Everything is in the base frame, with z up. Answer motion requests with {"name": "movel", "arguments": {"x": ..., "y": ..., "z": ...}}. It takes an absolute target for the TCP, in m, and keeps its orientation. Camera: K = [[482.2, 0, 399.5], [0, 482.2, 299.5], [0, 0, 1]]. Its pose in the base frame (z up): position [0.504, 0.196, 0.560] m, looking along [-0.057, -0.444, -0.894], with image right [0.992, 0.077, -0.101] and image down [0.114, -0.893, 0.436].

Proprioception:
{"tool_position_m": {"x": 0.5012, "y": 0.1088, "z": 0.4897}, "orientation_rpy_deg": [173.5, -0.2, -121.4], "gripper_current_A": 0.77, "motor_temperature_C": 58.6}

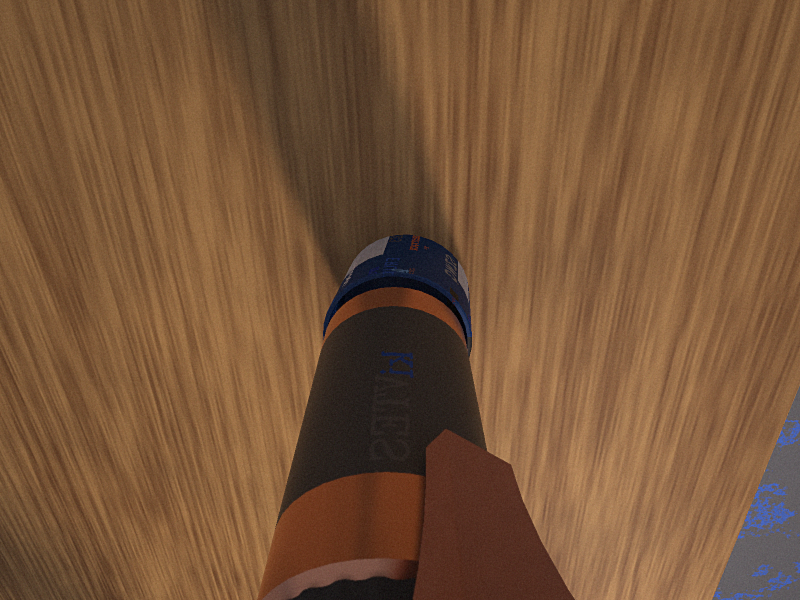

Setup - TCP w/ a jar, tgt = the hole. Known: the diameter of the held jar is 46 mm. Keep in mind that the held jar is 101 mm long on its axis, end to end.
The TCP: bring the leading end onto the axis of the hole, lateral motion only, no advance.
{"name": "movel", "arguments": {"x": 0.5014, "y": 0.1091, "z": 0.4897}}
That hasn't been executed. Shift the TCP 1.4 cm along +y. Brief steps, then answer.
Now at {"x": 0.5012, "y": 0.1088, "z": 0.4897}
Move by {"x": 0.0000, "y": 0.0140, "z": 0.0000}
x: 0.5012 + 0.0000 = 0.5012
y: 0.1088 + 0.0140 = 0.1228
z: 0.4897 + 0.0000 = 0.4897
Answer: {"name": "movel", "arguments": {"x": 0.5012, "y": 0.1228, "z": 0.4897}}
